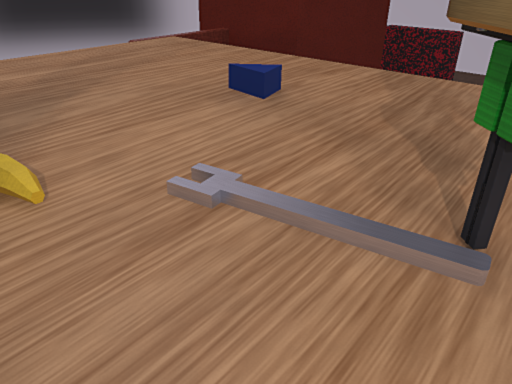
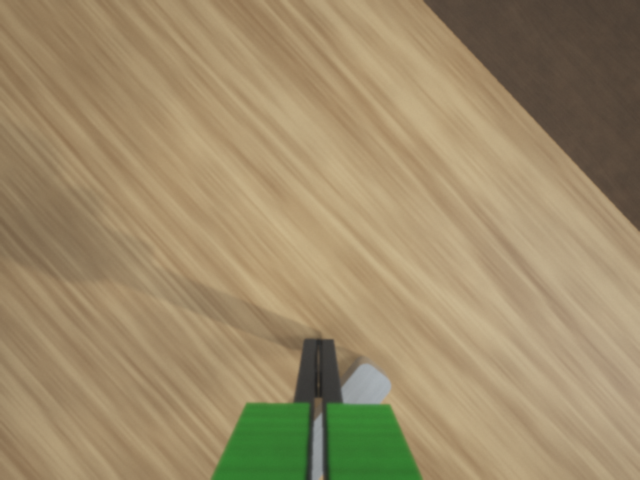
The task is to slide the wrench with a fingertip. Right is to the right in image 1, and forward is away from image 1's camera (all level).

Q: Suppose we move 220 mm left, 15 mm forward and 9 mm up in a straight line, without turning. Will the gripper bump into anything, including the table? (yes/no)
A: yes
